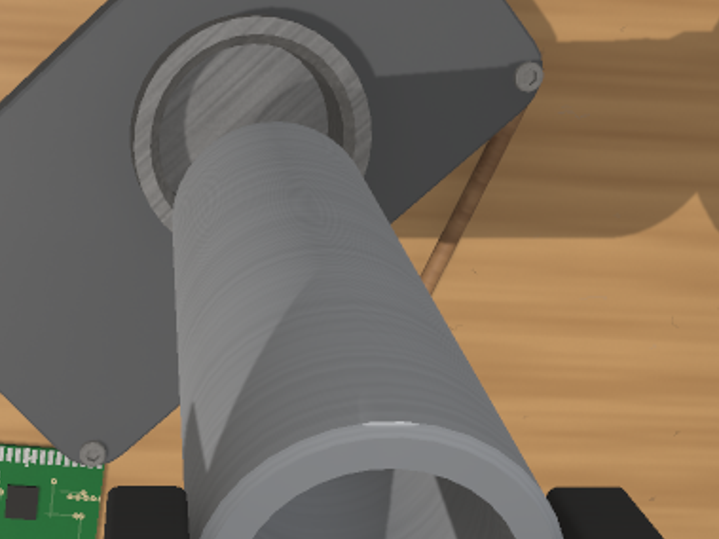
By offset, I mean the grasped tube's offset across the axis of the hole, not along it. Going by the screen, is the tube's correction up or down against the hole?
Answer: The correction is up on the screen.
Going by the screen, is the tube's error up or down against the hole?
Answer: The error is down on the screen.
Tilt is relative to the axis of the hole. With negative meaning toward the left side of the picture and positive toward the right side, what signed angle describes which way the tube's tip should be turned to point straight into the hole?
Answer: -6°
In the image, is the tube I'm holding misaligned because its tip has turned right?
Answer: Yes
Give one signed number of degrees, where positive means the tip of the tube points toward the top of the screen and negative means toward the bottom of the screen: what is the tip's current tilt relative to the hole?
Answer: 5
